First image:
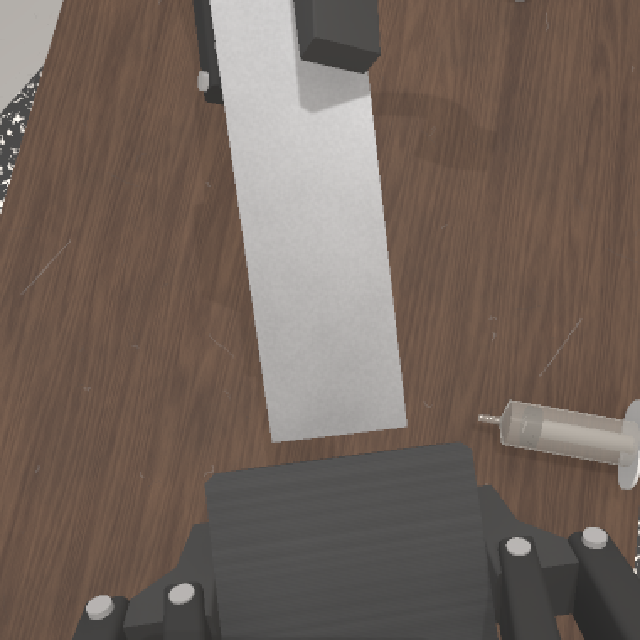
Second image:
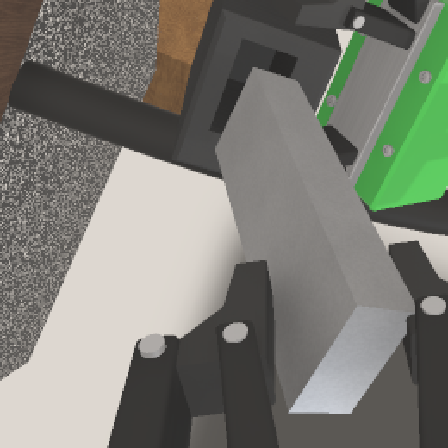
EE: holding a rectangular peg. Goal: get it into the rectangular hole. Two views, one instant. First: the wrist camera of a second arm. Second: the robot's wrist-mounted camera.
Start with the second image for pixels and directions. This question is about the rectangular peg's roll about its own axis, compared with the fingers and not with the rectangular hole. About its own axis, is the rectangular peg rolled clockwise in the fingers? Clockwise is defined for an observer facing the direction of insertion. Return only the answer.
Yes

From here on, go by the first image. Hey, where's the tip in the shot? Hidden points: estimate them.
(340,428)

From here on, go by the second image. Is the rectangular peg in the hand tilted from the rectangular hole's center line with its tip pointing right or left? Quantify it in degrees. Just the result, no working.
Left, 11°

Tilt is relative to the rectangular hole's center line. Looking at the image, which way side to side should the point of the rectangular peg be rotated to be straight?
Right

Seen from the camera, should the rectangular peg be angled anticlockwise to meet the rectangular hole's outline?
Yes

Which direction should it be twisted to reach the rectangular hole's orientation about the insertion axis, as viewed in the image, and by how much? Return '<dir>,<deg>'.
counterclockwise,4

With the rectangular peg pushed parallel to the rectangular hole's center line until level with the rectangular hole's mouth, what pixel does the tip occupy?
(255,105)

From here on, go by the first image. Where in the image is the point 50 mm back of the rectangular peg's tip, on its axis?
(312,204)

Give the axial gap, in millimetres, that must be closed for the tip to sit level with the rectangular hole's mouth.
6.4 mm

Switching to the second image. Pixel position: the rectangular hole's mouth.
(252,94)

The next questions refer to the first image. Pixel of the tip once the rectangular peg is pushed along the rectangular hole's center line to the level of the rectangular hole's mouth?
(344,456)

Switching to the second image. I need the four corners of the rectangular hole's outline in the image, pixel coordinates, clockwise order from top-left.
(242,38), (298,57), (262,146), (209,130)

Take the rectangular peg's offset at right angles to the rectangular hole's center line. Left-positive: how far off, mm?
-0.9 mm

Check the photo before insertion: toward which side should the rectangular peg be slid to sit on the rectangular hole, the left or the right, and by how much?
The left, 0.9 mm

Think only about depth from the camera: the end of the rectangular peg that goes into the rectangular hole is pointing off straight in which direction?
Toward the camera

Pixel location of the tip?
(255,115)

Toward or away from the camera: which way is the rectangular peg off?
Away from the camera

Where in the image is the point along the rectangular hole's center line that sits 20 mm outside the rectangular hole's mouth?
(252,125)

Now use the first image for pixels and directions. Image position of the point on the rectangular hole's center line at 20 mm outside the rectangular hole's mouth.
(347,369)

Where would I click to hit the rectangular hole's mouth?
(358,454)

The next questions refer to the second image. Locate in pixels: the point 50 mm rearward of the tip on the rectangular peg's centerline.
(297,220)
